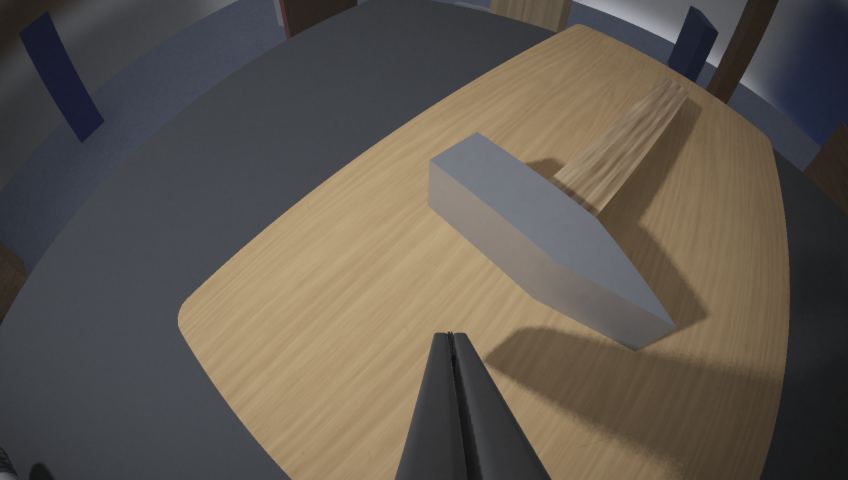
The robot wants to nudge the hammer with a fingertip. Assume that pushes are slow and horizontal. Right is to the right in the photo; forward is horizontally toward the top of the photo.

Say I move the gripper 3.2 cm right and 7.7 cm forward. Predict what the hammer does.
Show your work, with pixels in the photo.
The push goes from (448, 348) to (510, 182).
In the photo, it goes mostly up.
The center of mass is at (549, 214).
The push's line passes left of the center of mass.
Pushing up, left of the center of mass, turns it clockwise.
Answer: It slides, and turns clockwise by about 25° (seen from above).

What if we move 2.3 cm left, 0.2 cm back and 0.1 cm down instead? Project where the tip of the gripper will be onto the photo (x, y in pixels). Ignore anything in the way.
(381, 354)

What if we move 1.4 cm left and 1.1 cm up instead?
(407, 339)
